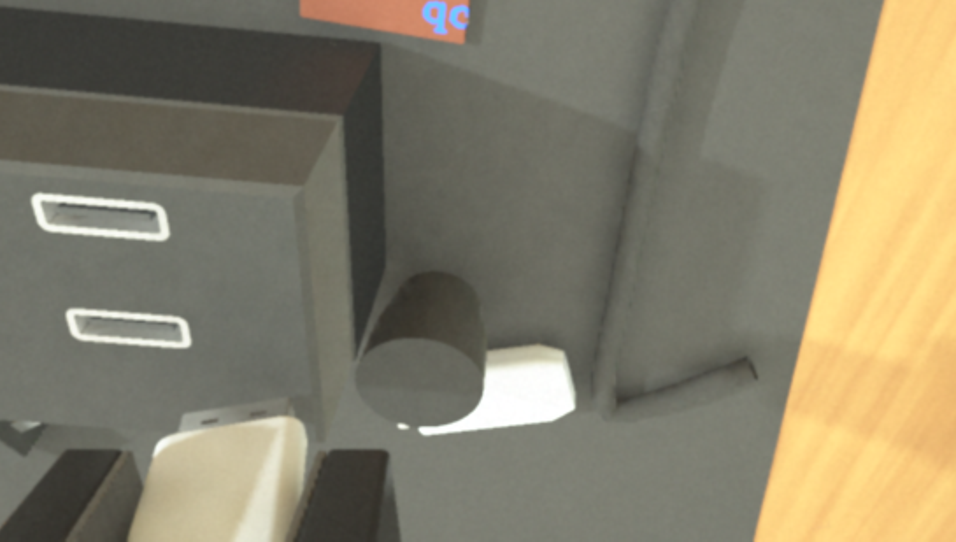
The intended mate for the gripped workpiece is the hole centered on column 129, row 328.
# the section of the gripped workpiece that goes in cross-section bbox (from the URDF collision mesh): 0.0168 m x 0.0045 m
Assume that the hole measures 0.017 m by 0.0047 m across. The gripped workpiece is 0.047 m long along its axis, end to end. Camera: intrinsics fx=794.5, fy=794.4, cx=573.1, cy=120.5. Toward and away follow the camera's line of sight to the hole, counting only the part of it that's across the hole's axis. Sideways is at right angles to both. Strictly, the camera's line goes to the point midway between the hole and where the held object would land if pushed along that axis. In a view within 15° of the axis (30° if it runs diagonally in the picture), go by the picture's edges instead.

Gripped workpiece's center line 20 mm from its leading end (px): (218, 517)
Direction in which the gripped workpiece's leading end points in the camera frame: [-0.22, -0.41, 0.88]
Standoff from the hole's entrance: 5.4 mm
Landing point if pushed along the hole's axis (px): (251, 388)
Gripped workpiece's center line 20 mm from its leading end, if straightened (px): (188, 528)

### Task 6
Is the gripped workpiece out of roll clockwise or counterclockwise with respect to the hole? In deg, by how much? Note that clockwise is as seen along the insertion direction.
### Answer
Counterclockwise, 6°

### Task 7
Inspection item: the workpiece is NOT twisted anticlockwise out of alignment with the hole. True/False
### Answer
False

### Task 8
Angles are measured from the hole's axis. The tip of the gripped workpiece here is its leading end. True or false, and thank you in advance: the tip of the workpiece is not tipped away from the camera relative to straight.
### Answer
False

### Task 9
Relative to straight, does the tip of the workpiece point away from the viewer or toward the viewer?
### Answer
away

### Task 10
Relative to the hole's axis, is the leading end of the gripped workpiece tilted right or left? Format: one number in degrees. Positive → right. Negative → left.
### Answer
-8

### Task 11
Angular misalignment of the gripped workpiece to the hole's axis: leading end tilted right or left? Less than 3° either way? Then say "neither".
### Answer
Left

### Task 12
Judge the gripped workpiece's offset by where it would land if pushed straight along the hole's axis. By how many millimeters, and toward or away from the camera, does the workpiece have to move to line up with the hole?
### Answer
2.5 mm toward the camera.

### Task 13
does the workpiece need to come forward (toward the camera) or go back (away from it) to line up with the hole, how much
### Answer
forward, 2.5 mm

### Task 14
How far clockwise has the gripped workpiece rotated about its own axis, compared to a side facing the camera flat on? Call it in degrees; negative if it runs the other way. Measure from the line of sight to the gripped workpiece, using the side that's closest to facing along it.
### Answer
-18
